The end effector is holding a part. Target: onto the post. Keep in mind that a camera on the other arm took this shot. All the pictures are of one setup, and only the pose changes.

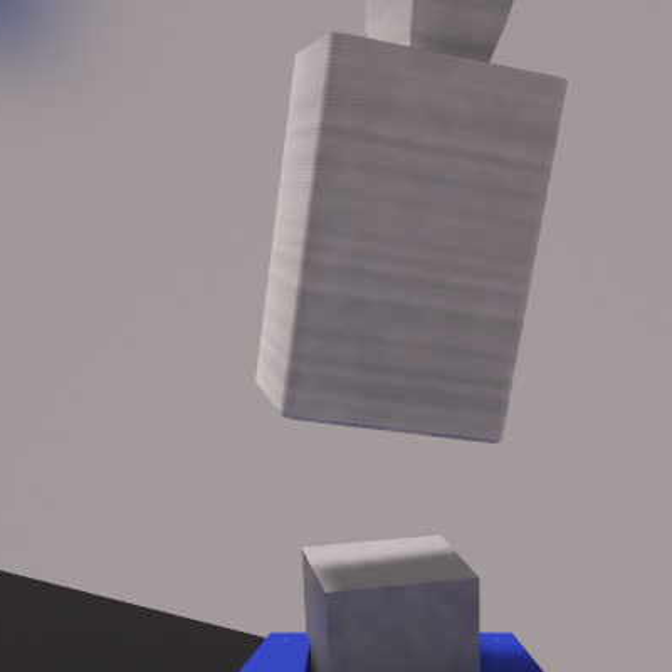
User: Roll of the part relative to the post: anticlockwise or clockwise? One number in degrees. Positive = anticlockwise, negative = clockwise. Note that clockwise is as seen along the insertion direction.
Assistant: 0
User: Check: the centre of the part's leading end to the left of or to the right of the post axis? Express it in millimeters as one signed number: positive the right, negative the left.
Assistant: -0.7

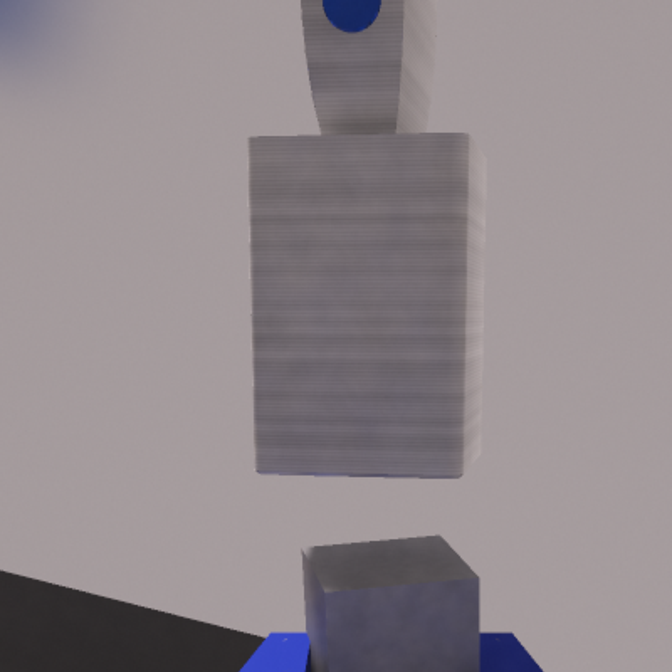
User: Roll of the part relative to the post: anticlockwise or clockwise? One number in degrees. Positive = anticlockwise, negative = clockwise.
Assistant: -22
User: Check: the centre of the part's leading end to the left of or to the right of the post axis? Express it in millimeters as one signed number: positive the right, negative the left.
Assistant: -0.8
